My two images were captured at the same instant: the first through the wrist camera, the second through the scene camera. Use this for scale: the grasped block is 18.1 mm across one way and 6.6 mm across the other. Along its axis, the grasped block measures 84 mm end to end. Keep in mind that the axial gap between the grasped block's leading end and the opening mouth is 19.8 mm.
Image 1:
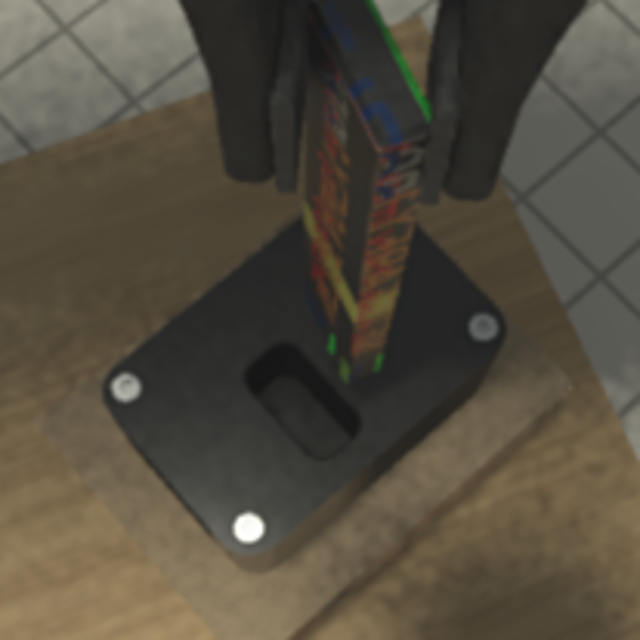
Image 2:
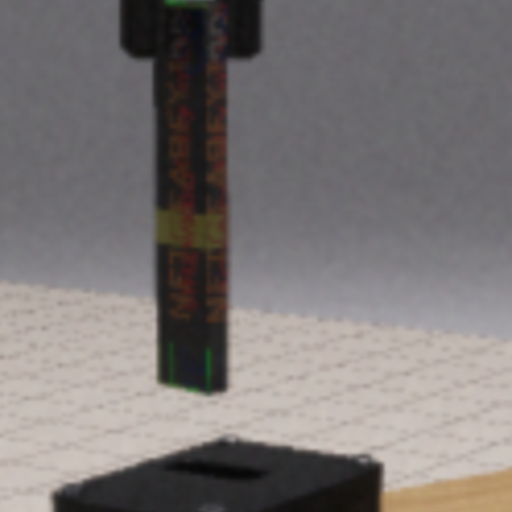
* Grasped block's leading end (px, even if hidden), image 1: (341, 332)
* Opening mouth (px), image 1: (302, 399)
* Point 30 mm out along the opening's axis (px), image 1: (301, 348)
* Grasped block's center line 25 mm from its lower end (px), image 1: (346, 279)
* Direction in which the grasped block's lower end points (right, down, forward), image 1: [-0.03, 0.21, 0.98]
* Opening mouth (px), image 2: (215, 469)
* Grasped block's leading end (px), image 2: (192, 389)
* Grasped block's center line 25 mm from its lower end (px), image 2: (191, 275)
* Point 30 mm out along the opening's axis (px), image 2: (215, 337)
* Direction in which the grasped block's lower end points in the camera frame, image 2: [0.01, 0.98, 0.21]
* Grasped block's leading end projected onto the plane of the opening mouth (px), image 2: (192, 477)
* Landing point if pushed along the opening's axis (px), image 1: (338, 367)
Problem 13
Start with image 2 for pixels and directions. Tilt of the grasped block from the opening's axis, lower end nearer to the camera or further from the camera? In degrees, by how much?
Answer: 1° nearer
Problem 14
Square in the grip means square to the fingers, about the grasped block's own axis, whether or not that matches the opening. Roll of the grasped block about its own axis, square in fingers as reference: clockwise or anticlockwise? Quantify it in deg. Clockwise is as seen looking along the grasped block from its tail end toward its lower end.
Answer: 29° anticlockwise
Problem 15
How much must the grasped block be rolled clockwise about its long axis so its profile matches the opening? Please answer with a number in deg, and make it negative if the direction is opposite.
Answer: -17
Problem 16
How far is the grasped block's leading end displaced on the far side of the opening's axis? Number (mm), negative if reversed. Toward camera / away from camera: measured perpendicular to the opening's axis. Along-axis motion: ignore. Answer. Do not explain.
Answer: -8
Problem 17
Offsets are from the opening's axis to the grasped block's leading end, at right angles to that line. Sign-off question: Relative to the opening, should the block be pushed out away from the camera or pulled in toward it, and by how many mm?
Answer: Out away from the camera, 8 mm
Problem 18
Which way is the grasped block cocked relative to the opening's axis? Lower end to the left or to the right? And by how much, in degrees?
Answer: 1° right
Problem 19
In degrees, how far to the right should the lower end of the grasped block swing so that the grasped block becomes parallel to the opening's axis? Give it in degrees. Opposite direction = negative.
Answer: -1
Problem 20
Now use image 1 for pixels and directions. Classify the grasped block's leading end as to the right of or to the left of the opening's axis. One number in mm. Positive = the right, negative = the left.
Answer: 7
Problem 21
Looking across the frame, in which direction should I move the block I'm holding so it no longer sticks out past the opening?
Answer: To the left.
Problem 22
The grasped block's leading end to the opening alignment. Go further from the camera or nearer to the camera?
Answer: Nearer
